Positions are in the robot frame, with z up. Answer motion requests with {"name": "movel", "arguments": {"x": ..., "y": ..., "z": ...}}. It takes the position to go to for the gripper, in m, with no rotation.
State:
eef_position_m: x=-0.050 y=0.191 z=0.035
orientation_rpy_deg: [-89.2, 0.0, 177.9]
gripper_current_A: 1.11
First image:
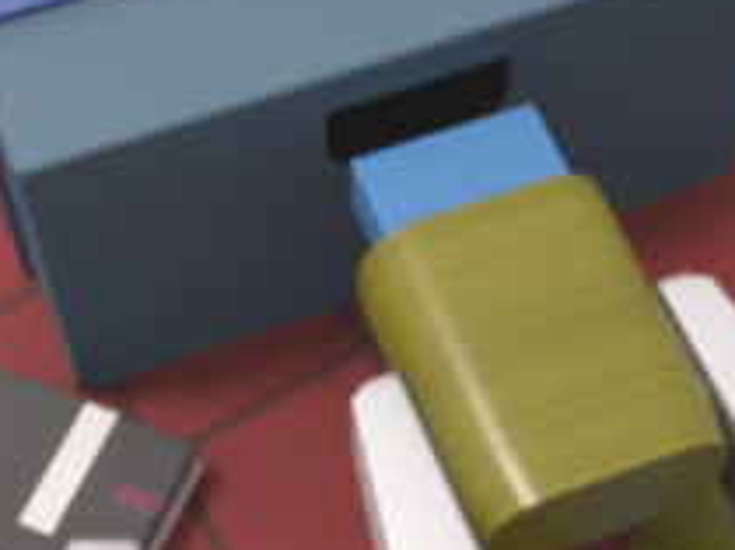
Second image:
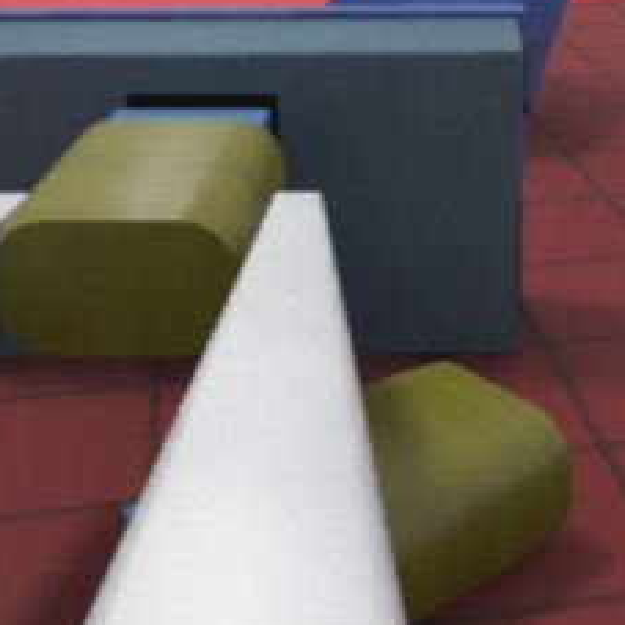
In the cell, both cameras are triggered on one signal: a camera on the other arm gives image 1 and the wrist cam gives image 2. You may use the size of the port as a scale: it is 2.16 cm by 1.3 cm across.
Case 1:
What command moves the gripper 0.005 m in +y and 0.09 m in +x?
{"name": "movel", "arguments": {"x": 0.040, "y": 0.196, "z": 0.035}}
